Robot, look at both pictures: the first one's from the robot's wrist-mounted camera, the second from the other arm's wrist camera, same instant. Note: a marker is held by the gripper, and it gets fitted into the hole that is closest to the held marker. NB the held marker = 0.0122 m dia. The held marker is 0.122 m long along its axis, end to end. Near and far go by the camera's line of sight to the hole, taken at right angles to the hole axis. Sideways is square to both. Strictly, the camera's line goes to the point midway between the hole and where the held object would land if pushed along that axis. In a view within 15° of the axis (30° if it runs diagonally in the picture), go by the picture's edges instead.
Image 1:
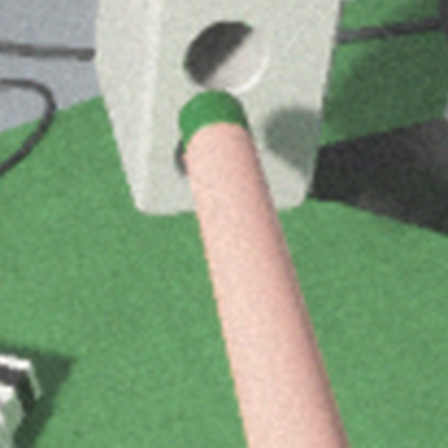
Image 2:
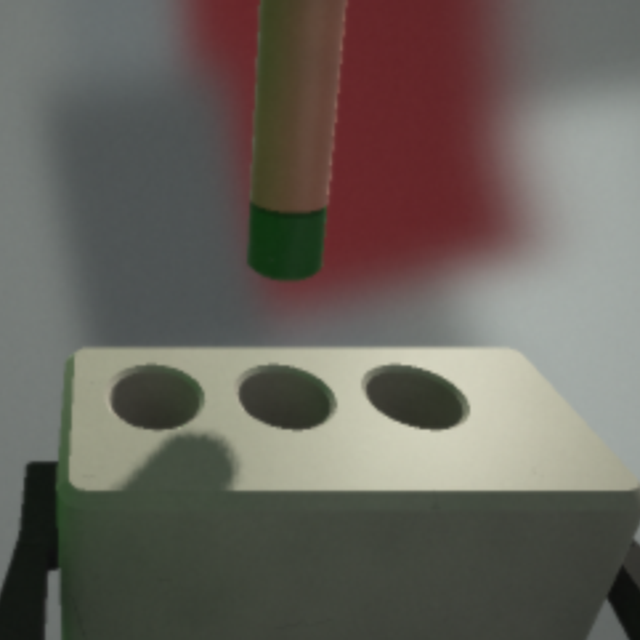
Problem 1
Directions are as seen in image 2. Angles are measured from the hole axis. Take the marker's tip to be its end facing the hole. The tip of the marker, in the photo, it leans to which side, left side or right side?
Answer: right
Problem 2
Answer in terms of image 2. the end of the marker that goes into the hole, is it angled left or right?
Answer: right
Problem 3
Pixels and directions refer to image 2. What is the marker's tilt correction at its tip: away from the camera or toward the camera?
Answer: The tip needs 4° away from the camera.
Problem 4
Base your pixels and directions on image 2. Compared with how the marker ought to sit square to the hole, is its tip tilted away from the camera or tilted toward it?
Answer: Toward it
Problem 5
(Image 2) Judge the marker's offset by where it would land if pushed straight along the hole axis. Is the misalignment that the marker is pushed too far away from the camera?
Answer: Yes
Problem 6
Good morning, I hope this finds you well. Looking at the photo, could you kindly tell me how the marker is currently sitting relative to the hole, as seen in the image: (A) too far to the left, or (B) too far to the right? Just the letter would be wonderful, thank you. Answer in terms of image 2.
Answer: A
